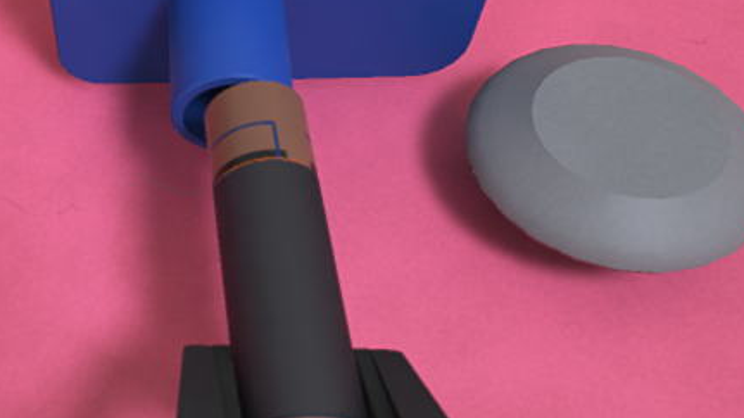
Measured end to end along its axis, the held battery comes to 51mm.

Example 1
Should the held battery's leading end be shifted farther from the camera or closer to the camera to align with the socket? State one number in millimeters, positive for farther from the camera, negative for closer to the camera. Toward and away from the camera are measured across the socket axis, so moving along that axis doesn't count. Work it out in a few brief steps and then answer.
Tip at [253, 112], socket at [232, 116]
Gap along the axis ≈ 3.8 mm
Pushed straight in, it lands at [252, 92]
Its miss has a component of 21.6 px closer to the camera
Scale that way ≈ 4.19 px/mm
Offset = 21.6 / 4.19 = 5.2 mm
Answer: 5.2

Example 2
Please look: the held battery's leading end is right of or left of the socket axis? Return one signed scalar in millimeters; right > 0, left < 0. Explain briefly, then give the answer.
Tip at [253, 112], socket at [232, 116]
Gap along the axis ≈ 3.8 mm
Pushed straight in, it lands at [252, 92]
Its miss has a component of 21.4 px right
Scale that way ≈ 6.78 px/mm
Offset = 21.4 / 6.78 = 3.2 mm
Answer: 3.2

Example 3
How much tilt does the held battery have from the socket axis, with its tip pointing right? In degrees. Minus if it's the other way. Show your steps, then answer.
Tip at [253, 112]
30 mm back along its center line: [281, 289]
If it were straight, that would be at [268, 296]
The difference has a component of 12.8 px right
At about 8.08 px/mm, that's 12.8 / 8.08 = 1.6 mm
Its back end leans asin(1.6 / 30) = 3° that way, so its tip points left
Answer: -3

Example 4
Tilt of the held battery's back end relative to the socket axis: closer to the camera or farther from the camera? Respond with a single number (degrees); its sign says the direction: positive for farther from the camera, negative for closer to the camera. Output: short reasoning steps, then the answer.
Tip at [253, 112]
30 mm back along its center line: [281, 289]
If it were straight, that would be at [268, 296]
The difference has a component of 5.5 px closer to the camera
At about 3.69 px/mm, that's 5.5 / 3.69 = 1.5 mm
Its back end leans asin(1.5 / 30) = 3° that way, so its tip points farther from the camera
Answer: -3

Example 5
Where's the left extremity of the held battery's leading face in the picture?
[204, 119]

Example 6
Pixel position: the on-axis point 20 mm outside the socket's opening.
[239, 227]
